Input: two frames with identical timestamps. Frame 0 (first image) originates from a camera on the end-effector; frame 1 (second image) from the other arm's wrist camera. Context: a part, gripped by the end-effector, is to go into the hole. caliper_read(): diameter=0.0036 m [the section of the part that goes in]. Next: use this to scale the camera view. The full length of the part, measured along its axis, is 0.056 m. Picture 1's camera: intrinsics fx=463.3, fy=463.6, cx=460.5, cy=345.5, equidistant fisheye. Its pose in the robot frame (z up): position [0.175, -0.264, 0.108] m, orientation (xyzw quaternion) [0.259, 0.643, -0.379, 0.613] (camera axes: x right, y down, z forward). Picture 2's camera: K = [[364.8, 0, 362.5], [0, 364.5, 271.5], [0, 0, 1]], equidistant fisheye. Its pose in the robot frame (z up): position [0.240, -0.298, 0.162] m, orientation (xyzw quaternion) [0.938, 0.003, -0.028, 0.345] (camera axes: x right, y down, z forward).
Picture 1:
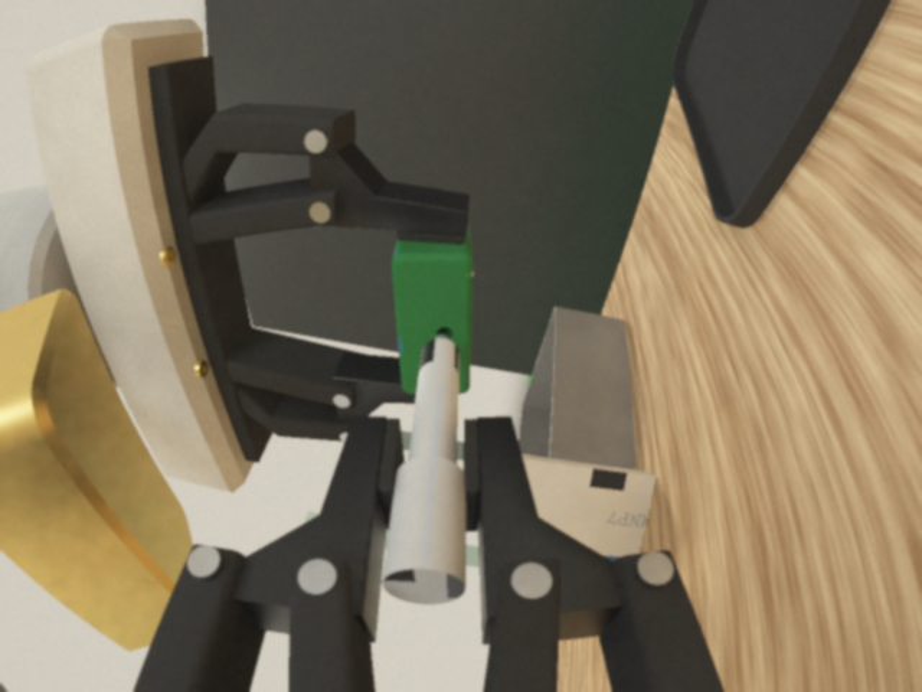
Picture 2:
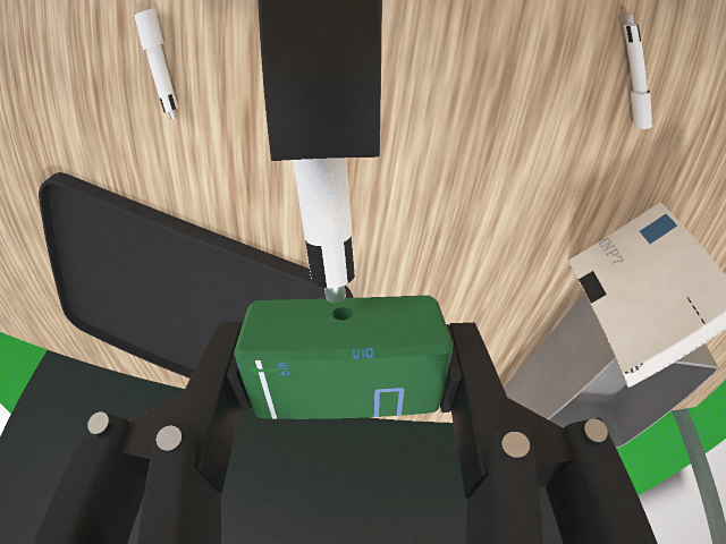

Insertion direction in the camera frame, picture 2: [0.00, 0.85, 0.53]
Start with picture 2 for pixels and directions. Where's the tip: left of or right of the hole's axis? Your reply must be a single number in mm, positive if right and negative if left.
-1.1
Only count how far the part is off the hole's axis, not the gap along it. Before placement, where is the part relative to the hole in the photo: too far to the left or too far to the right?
It's too far to the left.
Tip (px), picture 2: (335, 297)
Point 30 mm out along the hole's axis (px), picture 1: (441, 434)
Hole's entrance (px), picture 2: (342, 313)
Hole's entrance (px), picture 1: (444, 334)
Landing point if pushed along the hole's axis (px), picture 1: (442, 330)
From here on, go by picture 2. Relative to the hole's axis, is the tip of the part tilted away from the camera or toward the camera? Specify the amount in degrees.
Away, 1°
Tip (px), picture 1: (441, 341)
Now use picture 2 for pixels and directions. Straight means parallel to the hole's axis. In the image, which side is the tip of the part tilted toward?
Right
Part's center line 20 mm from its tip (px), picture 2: (323, 190)
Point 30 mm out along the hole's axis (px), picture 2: (336, 150)
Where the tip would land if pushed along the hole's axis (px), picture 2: (337, 315)
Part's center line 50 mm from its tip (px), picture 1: (426, 548)
